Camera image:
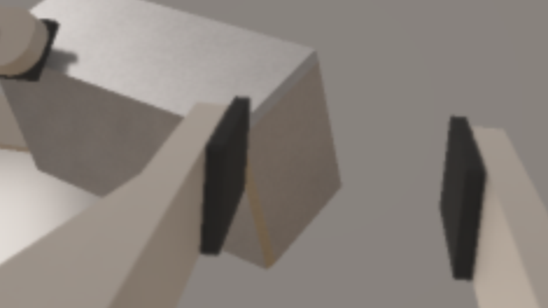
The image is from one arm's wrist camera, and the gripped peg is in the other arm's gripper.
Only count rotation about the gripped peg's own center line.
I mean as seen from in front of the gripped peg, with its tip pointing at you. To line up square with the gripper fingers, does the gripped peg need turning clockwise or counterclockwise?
Counterclockwise
